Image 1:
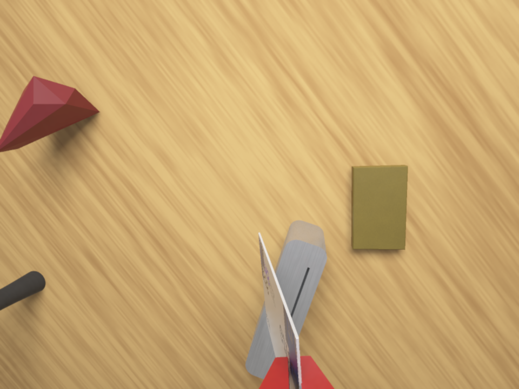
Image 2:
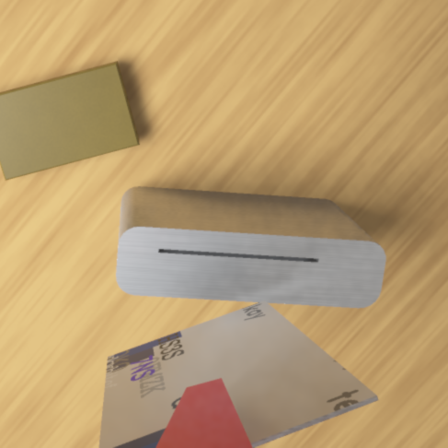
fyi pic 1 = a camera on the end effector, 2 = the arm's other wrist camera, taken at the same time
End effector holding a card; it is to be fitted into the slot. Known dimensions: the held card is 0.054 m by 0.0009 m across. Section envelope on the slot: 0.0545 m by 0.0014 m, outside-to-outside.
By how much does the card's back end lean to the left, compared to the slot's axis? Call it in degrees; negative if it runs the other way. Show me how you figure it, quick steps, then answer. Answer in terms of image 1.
Tip at [263, 278]
50 mm back along its center line: [280, 337]
If it were straight, that would be at [246, 328]
The difference has a component of 34.9 px to the right
At about 2.48 px/mm, that's 34.9 / 2.48 = 14.1 mm
Its back end leans asin(14.1 / 50) = 16° that way, so its tip points to the left
Answer: -16
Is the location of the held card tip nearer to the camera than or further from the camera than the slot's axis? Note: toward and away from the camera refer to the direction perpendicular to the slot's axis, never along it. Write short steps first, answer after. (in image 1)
Image 1: tip at [263, 278], slot at [293, 309]
Image 2: tip at [187, 329], slot at [239, 255]
Let g be the gap along the axis, d the offset away from image 1's camera, and s the offset to the right in image 1
s ≈ -20.0 mm
In image 1 it looks -13.8 mm out along the axis: 0.47 g + 0.88 d + 0.09 s = -13.8
In image 2 it looks -24.9 mm across the axis (right is positive): 0.93 d + 0.36 s = -24.9
Solving: g = 10.1 mm, d = -19.0 mm
Answer: Nearer
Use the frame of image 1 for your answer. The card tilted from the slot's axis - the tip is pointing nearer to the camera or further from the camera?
Nearer
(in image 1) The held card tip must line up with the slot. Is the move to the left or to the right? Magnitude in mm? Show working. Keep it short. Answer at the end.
Tip at [263, 278], slot at [293, 309]
Gap along the axis ≈ 9.8 mm
Pushed straight in, it lands at [265, 271]
Its miss has a component of 34.9 px to the left
Scale that way ≈ 1.74 px/mm
Offset = 34.9 / 1.74 = 20.1 mm
Answer: 20.1 mm right
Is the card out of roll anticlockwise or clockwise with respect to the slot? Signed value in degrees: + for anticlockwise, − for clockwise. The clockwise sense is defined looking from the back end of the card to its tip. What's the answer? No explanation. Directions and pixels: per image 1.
22
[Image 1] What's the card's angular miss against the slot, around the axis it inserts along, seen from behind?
22 degrees counterclockwise
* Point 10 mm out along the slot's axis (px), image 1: [292, 318]
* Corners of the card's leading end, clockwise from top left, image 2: [111, 355], [260, 301], [261, 304], [112, 357]
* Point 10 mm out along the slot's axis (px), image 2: [244, 268]
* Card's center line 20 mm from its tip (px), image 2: [194, 346]
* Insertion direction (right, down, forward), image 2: [-0.04, -0.18, 0.98]
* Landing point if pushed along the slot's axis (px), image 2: [184, 314]
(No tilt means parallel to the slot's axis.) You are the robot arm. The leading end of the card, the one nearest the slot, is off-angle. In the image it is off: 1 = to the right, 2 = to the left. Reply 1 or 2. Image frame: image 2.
2
